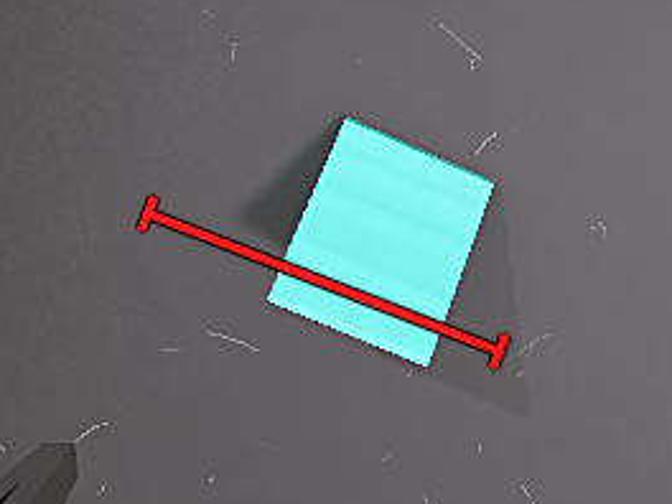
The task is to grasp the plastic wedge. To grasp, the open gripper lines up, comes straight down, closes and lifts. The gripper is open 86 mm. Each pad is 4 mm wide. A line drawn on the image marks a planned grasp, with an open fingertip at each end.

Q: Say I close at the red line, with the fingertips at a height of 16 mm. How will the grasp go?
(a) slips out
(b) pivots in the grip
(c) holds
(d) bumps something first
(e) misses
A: c
